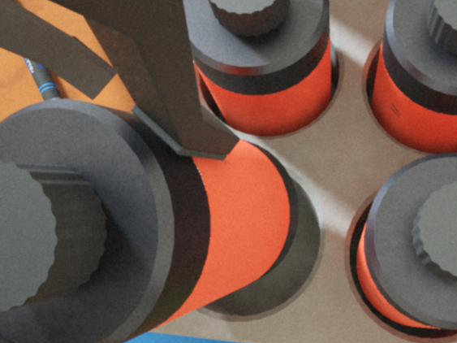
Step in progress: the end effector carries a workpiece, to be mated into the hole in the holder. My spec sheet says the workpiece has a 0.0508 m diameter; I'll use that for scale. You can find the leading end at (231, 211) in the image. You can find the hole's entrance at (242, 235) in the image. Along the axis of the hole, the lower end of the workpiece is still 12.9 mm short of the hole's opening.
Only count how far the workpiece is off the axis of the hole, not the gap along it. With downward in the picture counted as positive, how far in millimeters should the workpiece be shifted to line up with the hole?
+6.3 mm
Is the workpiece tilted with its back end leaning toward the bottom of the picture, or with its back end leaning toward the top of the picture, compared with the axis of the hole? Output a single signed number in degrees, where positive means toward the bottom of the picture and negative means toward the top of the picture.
+14
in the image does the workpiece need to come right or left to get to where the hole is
right
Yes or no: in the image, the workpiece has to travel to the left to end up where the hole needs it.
No
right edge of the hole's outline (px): (320, 235)
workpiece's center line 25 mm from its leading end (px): (196, 215)
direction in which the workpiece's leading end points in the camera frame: [0.23, 0.01, 0.97]
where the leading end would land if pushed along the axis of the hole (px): (238, 218)
